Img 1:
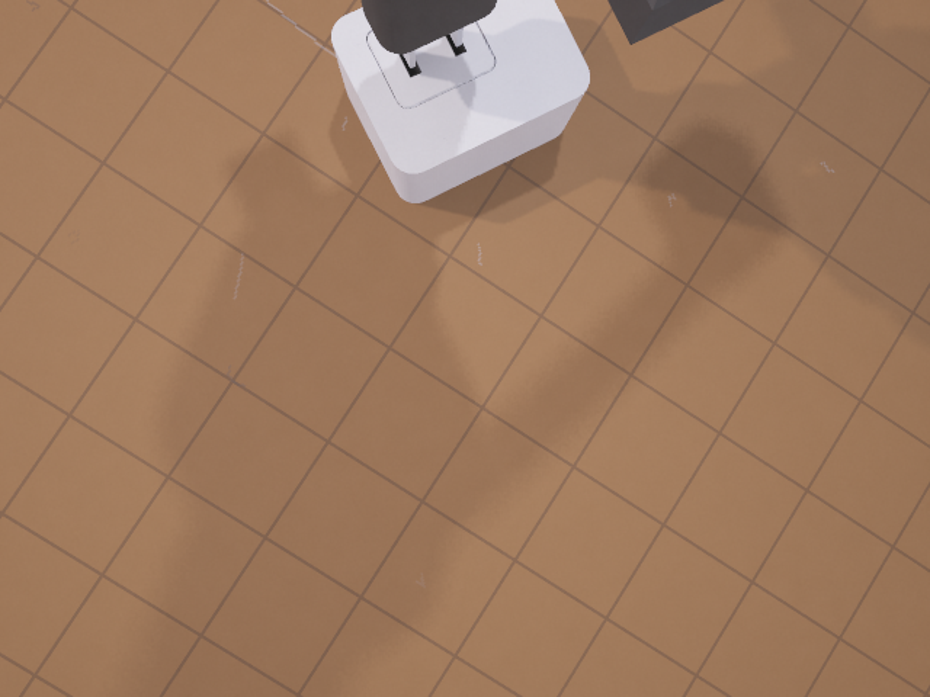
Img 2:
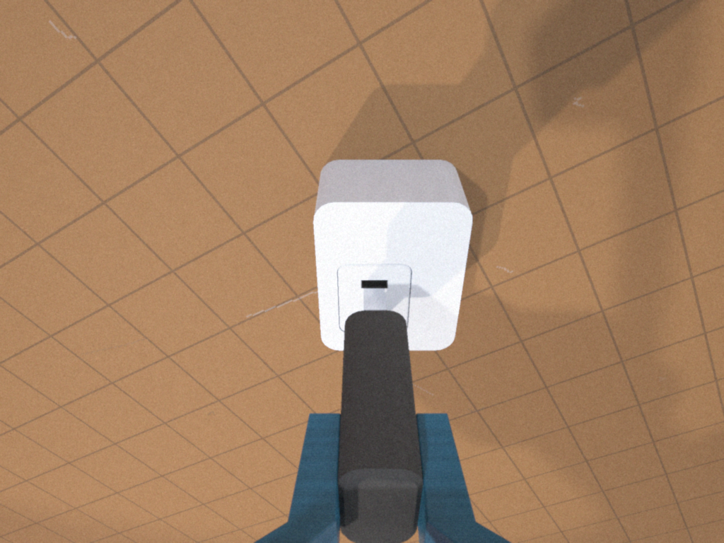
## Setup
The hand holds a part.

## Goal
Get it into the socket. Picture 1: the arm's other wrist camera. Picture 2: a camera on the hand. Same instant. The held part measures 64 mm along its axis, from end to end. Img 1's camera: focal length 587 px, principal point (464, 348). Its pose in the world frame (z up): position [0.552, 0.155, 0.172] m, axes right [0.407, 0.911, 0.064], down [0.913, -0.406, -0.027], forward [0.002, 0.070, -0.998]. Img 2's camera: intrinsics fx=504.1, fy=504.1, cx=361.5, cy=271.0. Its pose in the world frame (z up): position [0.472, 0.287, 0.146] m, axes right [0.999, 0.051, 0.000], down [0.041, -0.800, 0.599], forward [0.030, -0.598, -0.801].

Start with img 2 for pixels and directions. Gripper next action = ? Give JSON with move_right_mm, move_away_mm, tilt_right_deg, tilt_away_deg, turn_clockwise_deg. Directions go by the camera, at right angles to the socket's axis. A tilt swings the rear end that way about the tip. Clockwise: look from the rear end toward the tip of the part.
{"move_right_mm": 0.1, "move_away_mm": -0.3, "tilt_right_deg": 0, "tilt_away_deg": 0, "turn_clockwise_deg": 0}
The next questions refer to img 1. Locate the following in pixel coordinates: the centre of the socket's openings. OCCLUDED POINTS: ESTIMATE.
(431, 50)
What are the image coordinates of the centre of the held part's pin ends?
(430, 46)
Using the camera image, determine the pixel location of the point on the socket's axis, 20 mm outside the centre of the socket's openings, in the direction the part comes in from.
(432, 1)
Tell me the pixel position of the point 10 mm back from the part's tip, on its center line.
(430, 22)
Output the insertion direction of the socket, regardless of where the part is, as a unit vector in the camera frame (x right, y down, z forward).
[-0.06, 0.03, 1.00]
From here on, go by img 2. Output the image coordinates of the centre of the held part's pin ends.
(373, 305)
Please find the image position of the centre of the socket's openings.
(374, 300)
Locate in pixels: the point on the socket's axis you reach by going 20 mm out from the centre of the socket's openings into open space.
(375, 347)
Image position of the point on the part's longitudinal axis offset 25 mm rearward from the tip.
(375, 367)
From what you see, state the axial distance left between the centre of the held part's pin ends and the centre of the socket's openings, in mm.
2
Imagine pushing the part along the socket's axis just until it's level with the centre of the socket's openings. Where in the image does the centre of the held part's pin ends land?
(373, 301)
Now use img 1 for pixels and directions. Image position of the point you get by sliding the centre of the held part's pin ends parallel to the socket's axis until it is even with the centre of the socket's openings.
(430, 50)
